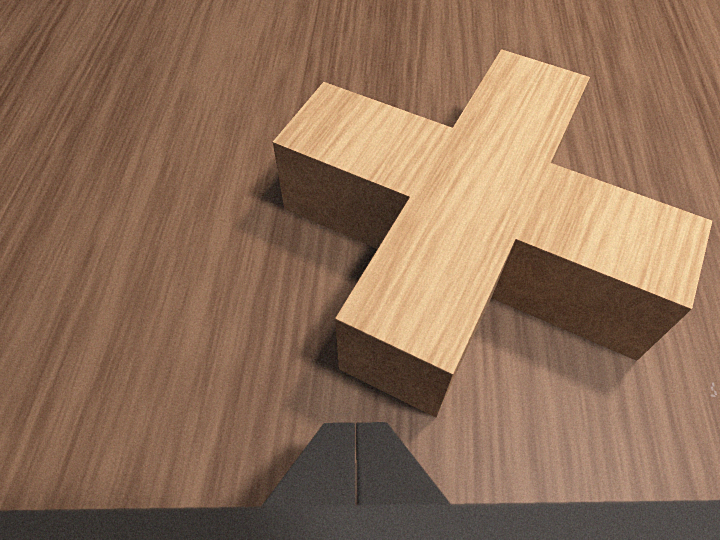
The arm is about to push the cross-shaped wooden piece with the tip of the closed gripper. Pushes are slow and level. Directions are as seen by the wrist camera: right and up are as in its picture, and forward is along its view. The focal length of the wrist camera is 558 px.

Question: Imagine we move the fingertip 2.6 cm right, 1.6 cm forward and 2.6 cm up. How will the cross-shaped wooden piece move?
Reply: It slides, and turns counterclockwise by about 10° (seen from above).
